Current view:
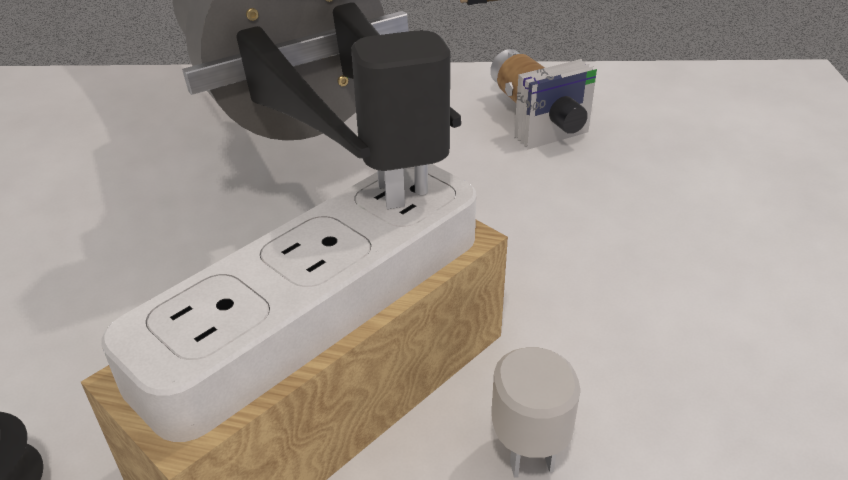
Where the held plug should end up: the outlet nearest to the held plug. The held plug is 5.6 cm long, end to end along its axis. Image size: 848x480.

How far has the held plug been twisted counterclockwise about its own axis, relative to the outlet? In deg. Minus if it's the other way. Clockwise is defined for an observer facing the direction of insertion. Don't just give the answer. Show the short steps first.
Across its tip, its midline runs from [382, 198] to [427, 191]
Matched to the outlet, that would run from [388, 204] to [421, 185]
So it's rolled about 31° clockwise
Final answer: -31

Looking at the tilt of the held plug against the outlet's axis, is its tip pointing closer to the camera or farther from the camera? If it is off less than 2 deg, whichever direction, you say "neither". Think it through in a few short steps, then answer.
Tip at [405, 194]
50 mm back along its center line: [400, 65]
If it were straight, that would be at [400, 65]
The difference has a component of 0.0 px closer to the camera
At about 1.43 px/mm, that's 0.0 / 1.43 = 0.0 mm
Its top leans asin(0.0 / 50) = 0° that way
Final answer: neither

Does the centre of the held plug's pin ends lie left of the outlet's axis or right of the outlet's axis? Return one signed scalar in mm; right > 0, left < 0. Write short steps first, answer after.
Tip at [405, 194], outlet at [405, 195]
Gap along the axis ≈ 0.1 mm
Pushed straight in, it lands at [405, 195]
Its miss has a component of 0.1 px right
Scale that way ≈ 2.82 px/mm
Offset = 0.1 / 2.82 = 0.0 mm
Final answer: 0.0

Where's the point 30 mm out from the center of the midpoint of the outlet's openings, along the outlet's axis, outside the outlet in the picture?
[402, 121]

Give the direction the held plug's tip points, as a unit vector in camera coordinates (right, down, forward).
[0.01, 0.78, 0.63]

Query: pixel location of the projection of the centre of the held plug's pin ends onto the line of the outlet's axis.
[405, 195]
